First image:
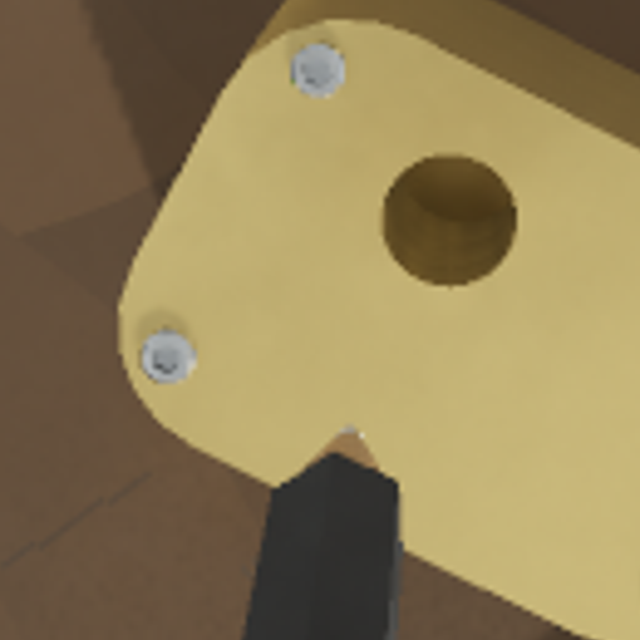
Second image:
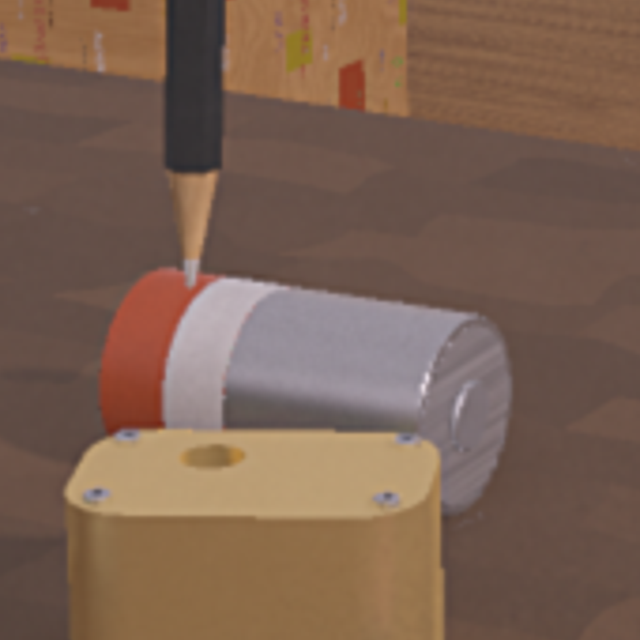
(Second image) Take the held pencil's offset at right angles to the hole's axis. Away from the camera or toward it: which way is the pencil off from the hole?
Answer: toward
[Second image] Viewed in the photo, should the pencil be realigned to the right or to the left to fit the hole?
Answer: Right
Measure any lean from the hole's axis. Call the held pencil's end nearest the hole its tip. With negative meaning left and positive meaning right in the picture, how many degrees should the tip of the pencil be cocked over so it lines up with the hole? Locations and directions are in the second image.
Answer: 3°
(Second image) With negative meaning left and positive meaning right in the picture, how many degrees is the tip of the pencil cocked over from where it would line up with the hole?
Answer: -3°
